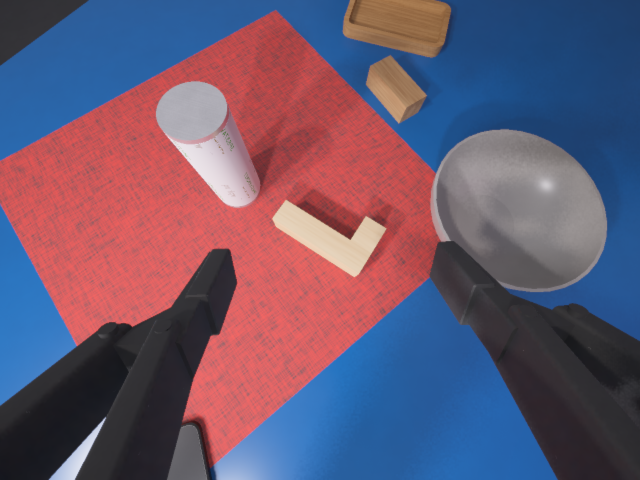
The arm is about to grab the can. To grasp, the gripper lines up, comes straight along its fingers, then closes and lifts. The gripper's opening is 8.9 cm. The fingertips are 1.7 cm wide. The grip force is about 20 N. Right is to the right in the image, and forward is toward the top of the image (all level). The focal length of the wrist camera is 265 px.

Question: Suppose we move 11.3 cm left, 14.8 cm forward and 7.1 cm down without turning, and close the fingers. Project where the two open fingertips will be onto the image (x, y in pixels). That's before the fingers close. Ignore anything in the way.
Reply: (137, 102) and (245, 101)

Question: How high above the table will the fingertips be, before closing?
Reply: 11.7 cm

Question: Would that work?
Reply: Yes

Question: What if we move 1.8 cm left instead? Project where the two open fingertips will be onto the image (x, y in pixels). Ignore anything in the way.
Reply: (193, 266) and (393, 259)

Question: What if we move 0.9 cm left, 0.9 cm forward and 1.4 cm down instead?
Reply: (225, 252) and (400, 246)

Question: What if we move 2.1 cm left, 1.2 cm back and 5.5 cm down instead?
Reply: (224, 298) and (364, 293)

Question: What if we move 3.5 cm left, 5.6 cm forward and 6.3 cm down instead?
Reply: (216, 203) and (339, 199)
